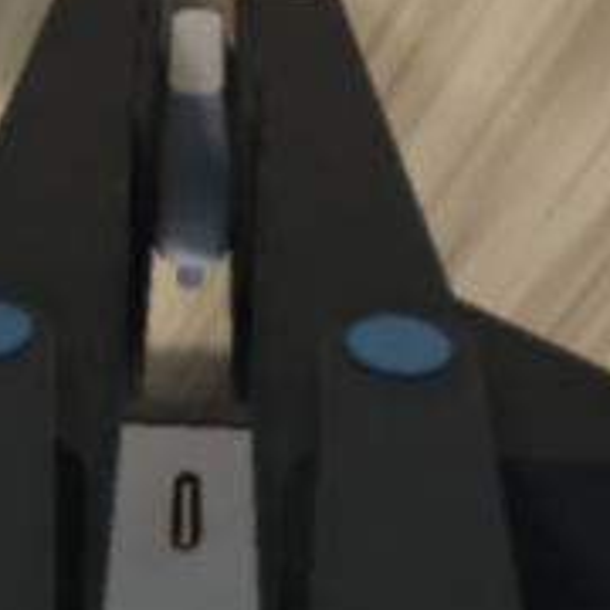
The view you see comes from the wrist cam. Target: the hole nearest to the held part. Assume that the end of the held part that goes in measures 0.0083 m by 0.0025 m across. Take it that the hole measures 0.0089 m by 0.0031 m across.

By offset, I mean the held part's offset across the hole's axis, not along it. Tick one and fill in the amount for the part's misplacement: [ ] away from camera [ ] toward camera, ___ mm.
Away from camera, 4.0 mm
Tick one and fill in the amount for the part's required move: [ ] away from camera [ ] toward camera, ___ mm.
Toward camera, 4.0 mm
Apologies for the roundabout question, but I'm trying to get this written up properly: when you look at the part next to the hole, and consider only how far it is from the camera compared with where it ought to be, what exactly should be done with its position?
Move it closer to the camera
